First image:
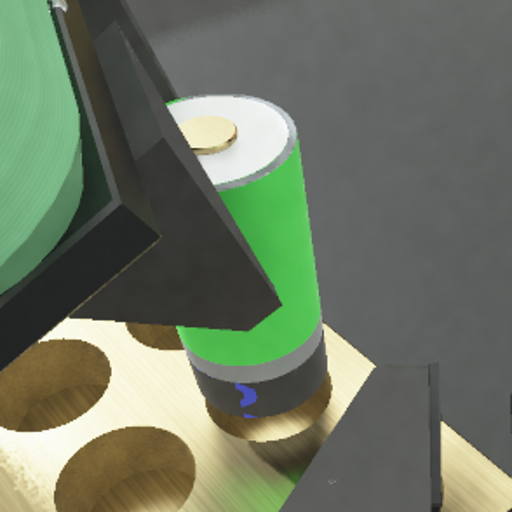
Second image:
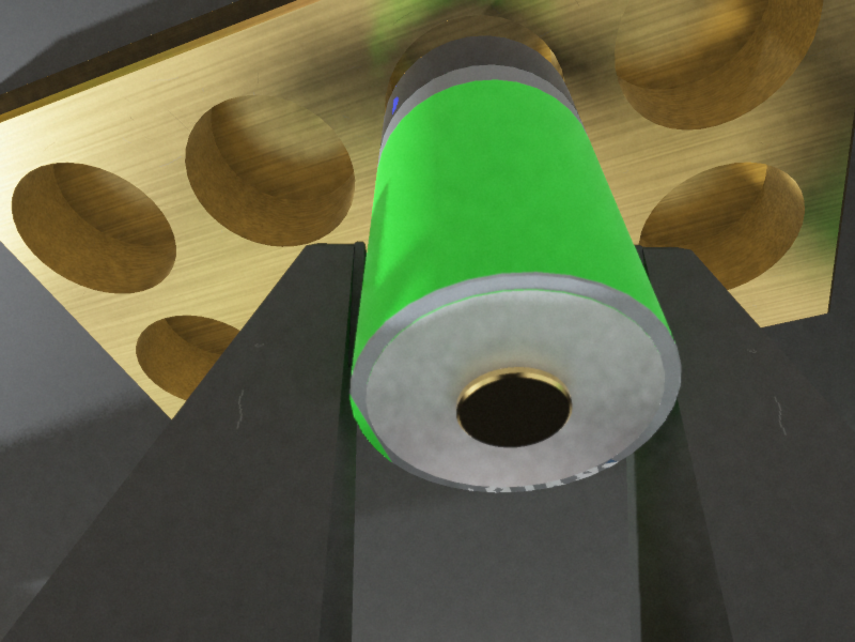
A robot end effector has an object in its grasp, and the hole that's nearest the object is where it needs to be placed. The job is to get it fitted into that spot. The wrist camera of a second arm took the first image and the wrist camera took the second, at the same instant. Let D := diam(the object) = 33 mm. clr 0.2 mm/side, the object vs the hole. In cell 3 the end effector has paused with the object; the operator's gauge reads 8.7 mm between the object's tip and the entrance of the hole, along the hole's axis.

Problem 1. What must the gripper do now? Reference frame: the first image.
It's lined up and straight, so guide it straight in.

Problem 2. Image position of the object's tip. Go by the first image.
(262, 368)

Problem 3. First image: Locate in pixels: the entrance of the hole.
(268, 390)

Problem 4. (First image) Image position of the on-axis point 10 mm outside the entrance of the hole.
(262, 364)

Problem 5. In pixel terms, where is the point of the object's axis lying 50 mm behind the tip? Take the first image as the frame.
(219, 192)

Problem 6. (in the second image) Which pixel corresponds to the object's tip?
(477, 134)

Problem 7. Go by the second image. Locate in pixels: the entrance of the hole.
(475, 112)

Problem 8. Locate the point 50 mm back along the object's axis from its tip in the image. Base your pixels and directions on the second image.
(503, 330)

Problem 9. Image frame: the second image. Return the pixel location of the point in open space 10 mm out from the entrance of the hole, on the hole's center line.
(478, 137)

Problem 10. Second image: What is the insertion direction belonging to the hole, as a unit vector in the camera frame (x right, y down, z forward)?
[0.01, -0.67, 0.74]

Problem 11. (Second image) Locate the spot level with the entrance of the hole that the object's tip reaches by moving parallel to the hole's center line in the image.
(475, 113)

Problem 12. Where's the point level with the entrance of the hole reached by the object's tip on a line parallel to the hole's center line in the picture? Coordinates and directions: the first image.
(268, 390)
